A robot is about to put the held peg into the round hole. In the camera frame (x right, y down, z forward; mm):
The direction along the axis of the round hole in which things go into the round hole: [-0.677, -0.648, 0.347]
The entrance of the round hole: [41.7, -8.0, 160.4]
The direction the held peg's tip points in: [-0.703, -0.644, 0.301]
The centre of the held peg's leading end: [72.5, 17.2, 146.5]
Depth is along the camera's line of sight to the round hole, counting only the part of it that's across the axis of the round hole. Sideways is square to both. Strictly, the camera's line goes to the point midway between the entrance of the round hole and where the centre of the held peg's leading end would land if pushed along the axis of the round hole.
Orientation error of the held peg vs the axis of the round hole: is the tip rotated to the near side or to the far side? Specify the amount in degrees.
near side, 3°
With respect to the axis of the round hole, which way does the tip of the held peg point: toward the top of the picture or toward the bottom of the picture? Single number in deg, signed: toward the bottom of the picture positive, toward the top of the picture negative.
1
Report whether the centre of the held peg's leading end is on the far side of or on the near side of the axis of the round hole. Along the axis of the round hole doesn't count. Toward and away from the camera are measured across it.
far side
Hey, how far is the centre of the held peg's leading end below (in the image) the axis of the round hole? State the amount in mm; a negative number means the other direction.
-3
